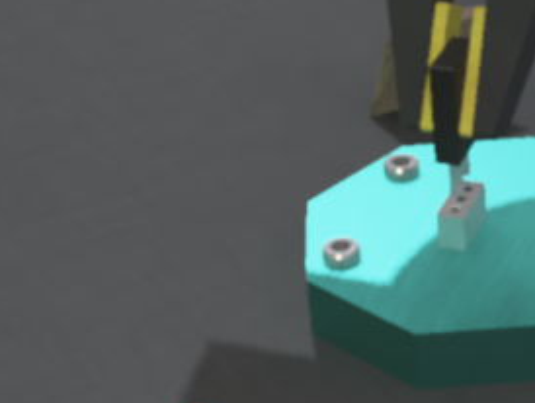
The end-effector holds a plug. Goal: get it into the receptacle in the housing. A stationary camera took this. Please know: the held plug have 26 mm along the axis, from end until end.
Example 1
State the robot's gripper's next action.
It's lined up and straight, so slide it straight in.
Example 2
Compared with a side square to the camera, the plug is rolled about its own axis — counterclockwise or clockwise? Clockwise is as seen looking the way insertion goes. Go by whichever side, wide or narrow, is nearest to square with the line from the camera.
clockwise
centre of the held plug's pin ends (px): (460, 184)
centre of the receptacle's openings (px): (460, 198)
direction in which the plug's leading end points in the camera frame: [0.05, 0.91, 0.42]
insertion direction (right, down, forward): [0.05, 0.91, 0.42]
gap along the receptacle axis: 2.7 mm
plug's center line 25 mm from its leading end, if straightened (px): (453, 55)
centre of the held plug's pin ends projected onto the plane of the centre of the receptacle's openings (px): (461, 198)
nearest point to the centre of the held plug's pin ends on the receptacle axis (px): (460, 184)
